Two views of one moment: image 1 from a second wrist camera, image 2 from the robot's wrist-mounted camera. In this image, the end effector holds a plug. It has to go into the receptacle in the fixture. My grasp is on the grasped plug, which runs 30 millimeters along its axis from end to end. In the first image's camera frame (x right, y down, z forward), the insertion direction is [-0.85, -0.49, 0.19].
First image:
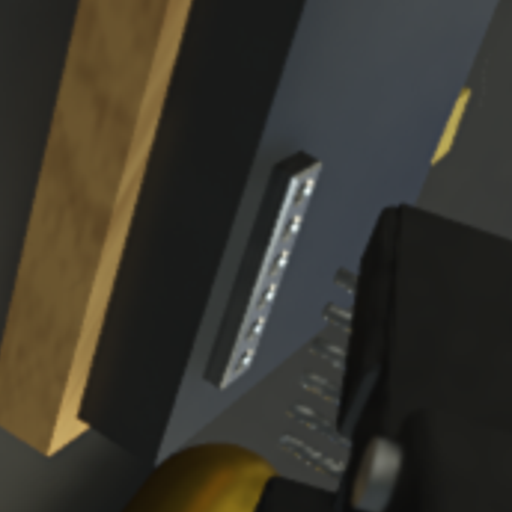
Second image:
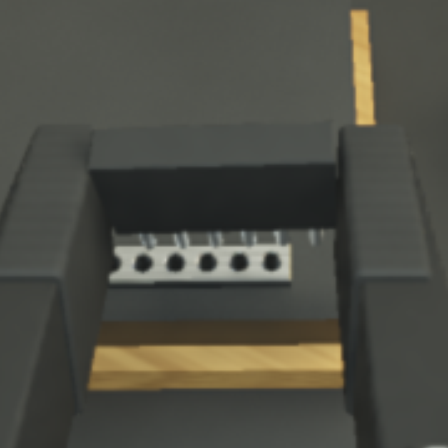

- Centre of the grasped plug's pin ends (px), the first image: [308, 359]
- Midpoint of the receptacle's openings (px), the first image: [271, 280]
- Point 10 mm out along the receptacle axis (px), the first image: [341, 322]
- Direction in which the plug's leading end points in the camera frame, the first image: [-0.87, -0.46, 0.21]
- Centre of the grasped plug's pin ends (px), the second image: [232, 241]
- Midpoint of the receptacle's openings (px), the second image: [191, 262]
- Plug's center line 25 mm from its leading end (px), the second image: [215, 162]
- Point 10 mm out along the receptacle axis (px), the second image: [185, 235]
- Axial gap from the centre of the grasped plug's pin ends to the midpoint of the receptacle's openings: 7.9 mm
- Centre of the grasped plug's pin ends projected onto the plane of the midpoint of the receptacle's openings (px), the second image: [235, 262]
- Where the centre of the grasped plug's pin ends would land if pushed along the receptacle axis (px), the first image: [254, 326]
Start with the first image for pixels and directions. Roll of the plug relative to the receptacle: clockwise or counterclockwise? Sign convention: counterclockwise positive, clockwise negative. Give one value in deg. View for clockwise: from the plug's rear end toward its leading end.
0
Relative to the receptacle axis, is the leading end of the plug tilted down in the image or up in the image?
Down
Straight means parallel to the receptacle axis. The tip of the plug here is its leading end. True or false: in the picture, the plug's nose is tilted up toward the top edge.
False
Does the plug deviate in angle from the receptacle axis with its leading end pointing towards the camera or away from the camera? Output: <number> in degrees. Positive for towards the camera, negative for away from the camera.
-1
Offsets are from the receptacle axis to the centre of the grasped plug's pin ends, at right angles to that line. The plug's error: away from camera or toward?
Away from the camera.
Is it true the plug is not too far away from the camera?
No
